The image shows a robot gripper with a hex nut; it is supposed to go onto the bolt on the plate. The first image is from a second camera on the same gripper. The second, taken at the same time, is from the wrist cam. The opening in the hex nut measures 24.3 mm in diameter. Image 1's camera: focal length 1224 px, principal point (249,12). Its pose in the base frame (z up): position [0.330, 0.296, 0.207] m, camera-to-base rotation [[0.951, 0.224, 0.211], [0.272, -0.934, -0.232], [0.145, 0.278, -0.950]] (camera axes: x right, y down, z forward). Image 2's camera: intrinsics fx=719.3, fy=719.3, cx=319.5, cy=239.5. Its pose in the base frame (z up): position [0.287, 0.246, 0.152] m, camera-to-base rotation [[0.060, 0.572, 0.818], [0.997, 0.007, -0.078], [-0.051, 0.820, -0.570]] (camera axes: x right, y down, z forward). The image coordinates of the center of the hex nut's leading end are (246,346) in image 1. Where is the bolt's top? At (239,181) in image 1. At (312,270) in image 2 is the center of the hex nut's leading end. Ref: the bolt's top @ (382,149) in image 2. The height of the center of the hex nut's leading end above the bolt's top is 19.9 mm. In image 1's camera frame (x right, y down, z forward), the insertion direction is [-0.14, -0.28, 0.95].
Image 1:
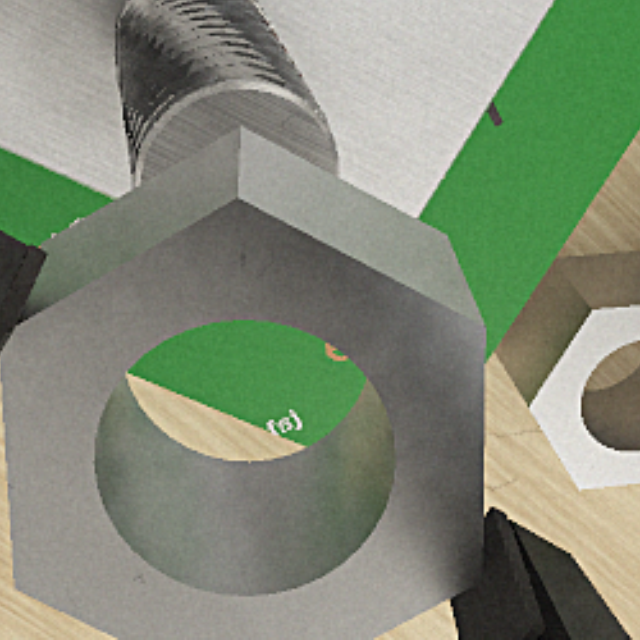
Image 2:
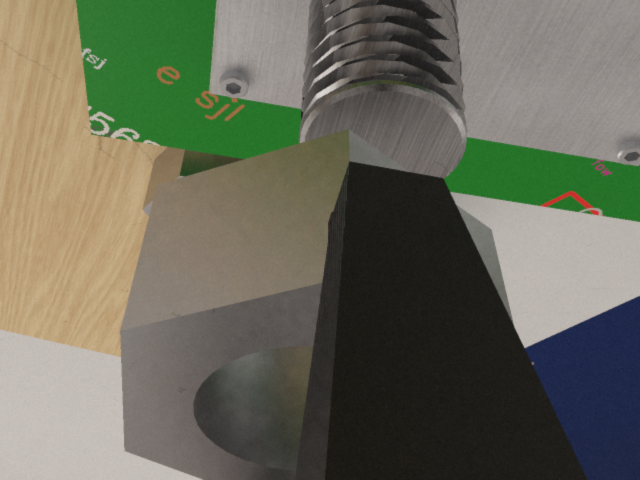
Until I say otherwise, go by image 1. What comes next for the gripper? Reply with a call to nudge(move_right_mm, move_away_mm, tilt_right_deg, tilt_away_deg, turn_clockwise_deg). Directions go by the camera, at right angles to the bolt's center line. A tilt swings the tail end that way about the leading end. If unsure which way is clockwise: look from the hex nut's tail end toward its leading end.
nudge(4.1, -7.6, 7, 8, 0)
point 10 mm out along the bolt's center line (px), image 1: (252,221)
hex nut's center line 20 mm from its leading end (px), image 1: (244,458)
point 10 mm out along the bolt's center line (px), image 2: (382,206)
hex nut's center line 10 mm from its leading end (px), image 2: (311,335)
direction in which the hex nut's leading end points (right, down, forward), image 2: [0.01, -0.71, 0.71]
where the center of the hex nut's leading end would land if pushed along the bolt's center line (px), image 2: (320,151)
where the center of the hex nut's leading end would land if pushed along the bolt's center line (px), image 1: (221,251)

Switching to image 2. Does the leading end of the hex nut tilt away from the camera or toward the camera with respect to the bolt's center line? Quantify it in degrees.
away, 10°

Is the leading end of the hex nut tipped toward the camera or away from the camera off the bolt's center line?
away
